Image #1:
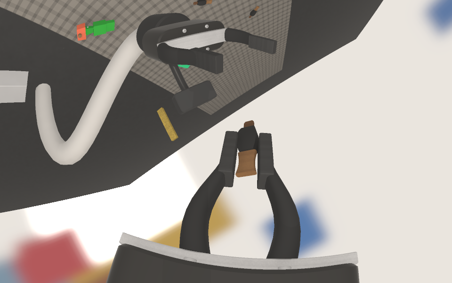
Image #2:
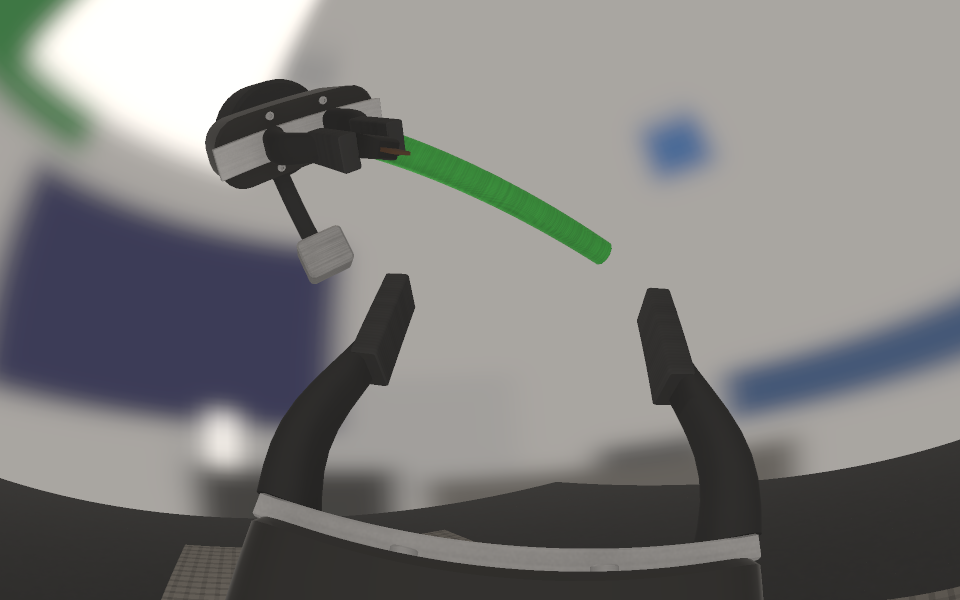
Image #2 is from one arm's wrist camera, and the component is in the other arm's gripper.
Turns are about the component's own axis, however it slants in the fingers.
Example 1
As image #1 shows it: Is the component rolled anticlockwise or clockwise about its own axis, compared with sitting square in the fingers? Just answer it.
Anticlockwise
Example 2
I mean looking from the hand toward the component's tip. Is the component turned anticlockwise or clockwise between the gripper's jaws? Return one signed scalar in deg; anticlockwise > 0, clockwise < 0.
20
